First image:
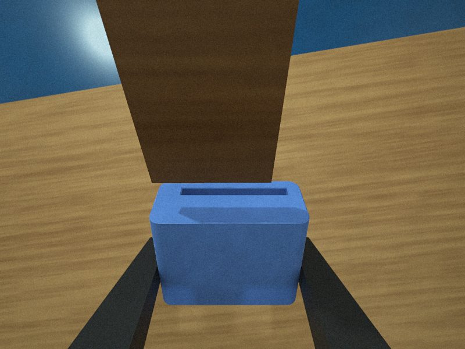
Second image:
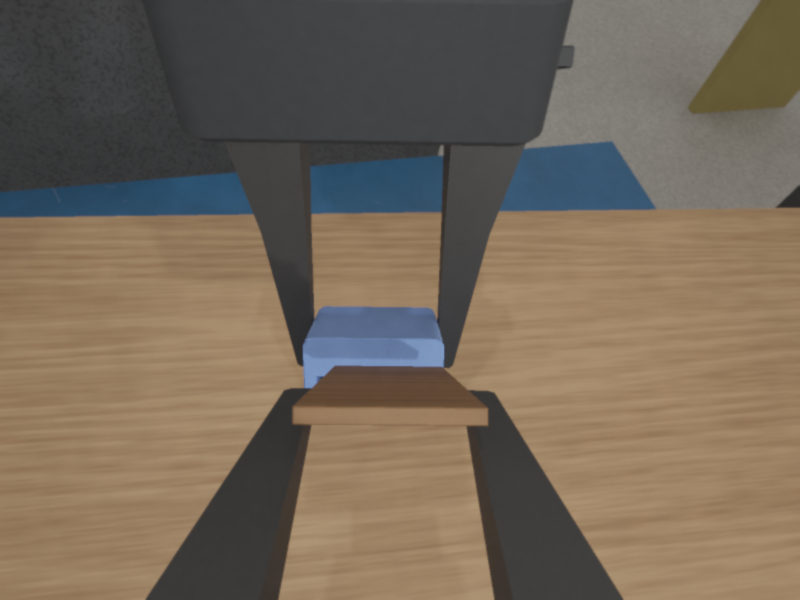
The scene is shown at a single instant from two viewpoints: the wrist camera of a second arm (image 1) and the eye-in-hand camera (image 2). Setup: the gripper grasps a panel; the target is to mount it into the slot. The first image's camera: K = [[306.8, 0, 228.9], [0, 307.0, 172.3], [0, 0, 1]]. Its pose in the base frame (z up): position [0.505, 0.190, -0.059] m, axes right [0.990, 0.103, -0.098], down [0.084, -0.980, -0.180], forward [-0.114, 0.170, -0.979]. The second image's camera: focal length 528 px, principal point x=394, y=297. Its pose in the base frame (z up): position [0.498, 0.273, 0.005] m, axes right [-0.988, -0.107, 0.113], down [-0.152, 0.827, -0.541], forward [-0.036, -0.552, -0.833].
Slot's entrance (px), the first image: x=234, y=190
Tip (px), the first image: x=211, y=179
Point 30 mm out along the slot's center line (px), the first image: x=235, y=98
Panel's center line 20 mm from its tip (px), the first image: x=207, y=123
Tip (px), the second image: x=388, y=370
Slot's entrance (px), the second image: x=368, y=383
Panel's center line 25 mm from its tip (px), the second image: x=388, y=380
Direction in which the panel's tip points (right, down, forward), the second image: [-0.02, 0.04, 1.00]
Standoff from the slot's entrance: 9.9 mm
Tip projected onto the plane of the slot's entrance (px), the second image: x=388, y=358
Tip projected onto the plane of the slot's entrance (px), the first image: x=212, y=207
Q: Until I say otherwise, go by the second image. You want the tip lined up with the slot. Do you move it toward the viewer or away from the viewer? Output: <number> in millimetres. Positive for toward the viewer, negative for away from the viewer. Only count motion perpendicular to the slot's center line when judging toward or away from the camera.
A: -9.0
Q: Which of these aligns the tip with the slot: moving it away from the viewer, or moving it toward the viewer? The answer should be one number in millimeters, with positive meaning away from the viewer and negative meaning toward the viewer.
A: 9.0
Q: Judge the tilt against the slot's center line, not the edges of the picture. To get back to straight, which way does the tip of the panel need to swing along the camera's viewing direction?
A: Toward the camera
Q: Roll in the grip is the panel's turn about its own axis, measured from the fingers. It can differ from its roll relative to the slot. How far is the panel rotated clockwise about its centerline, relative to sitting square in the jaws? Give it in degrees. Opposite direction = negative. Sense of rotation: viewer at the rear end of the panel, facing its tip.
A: 0
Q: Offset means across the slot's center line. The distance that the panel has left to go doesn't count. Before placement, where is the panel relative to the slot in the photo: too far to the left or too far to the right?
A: It's too far to the right.
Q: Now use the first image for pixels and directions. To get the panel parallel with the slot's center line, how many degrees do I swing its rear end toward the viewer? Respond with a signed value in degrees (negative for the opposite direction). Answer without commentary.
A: -18
